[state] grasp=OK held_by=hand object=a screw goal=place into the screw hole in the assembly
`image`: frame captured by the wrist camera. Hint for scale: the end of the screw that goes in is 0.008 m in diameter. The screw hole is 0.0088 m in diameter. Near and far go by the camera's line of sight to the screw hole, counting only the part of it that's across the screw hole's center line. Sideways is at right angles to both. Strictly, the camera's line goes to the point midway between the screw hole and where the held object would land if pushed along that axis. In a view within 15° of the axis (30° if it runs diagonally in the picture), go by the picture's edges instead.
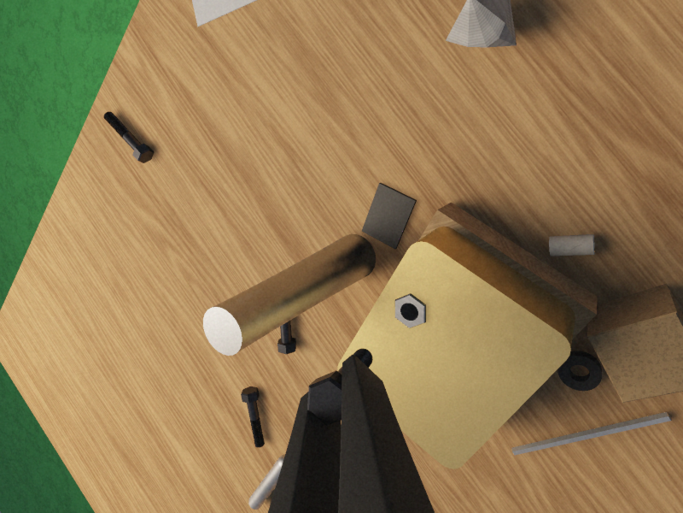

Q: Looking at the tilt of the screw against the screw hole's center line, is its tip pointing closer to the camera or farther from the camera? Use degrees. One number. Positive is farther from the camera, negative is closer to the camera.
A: 21
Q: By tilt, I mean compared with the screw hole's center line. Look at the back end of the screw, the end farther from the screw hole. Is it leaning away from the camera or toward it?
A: Toward it
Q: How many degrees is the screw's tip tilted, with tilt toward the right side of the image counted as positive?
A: -2°
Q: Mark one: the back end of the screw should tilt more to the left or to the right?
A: left
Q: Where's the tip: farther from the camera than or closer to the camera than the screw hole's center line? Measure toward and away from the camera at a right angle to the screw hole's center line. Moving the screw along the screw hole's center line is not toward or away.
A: Farther
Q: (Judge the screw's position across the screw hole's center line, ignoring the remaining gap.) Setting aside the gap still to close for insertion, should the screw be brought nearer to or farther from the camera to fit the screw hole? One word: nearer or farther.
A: nearer
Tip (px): (363, 357)
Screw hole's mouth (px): (409, 311)
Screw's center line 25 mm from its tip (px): (348, 376)
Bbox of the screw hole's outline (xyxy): [400, 302, 418, 320]
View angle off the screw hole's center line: 31°
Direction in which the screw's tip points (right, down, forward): [0.25, -0.03, 0.97]
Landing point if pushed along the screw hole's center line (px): (400, 320)
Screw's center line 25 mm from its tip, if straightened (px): (331, 390)
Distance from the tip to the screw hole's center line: 7.0 mm
